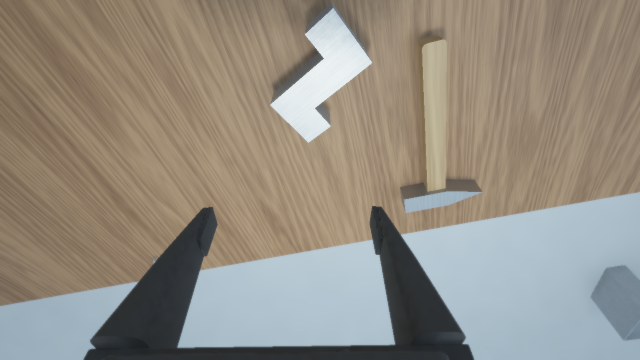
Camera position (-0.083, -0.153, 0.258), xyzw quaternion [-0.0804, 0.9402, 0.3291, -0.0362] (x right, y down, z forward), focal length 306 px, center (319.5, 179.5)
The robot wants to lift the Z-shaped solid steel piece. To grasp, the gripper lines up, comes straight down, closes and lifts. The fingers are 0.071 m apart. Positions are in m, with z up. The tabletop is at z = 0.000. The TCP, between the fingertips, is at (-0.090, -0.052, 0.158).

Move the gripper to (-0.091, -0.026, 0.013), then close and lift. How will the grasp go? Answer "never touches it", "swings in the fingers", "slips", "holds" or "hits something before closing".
swings in the fingers
